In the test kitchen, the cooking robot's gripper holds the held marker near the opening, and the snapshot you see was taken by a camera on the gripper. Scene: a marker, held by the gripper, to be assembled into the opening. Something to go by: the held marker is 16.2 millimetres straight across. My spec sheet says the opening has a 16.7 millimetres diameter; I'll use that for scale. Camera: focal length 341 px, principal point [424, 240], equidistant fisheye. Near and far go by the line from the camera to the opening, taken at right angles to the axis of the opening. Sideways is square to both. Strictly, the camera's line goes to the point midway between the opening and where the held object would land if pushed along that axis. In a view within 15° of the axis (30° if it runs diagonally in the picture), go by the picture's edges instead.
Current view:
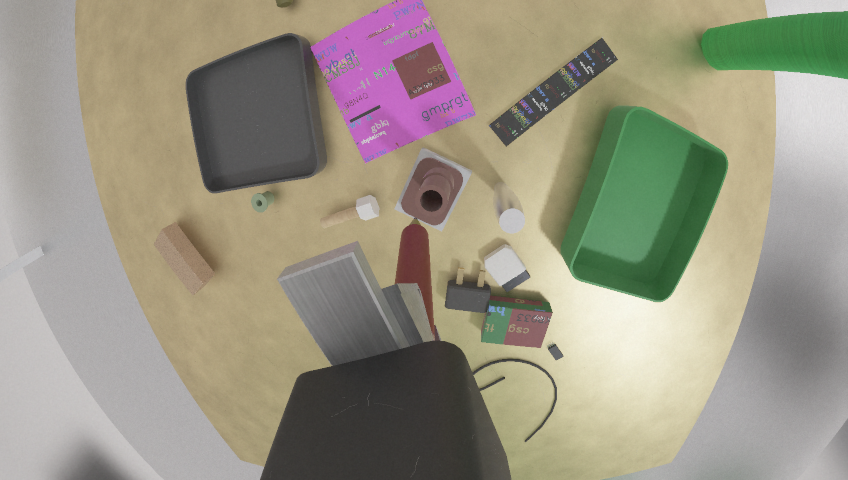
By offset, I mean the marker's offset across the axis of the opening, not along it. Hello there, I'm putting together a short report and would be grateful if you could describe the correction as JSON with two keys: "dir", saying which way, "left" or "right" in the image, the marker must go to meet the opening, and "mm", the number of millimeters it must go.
{"dir": "right", "mm": 5}
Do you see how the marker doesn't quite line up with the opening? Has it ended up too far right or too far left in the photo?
It's ended up too far left.
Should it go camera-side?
Yes.
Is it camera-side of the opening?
No.
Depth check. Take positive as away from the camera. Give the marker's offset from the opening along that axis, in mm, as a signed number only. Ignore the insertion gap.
+8
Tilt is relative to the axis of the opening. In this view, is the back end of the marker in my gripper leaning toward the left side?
No
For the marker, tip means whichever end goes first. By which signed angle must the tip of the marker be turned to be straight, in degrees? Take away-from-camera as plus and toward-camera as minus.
-3°
